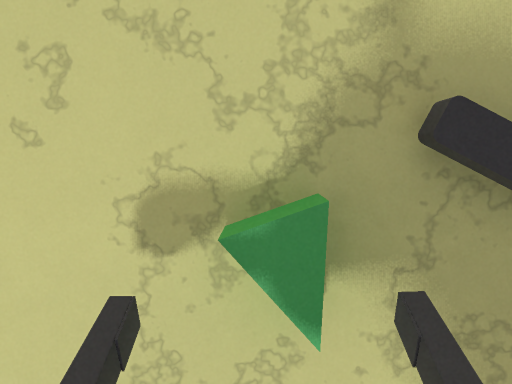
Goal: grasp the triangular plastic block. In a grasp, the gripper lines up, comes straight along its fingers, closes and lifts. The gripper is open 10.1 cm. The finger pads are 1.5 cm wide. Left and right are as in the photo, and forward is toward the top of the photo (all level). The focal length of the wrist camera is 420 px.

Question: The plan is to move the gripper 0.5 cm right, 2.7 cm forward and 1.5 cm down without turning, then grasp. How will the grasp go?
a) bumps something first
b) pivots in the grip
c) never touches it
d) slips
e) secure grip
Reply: e

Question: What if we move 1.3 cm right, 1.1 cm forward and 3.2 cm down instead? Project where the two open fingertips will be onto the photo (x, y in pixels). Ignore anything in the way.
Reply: (184, 262) and (402, 258)

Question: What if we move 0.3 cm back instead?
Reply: (138, 317) and (395, 313)

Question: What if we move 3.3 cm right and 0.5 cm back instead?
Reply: (222, 324) and (480, 320)
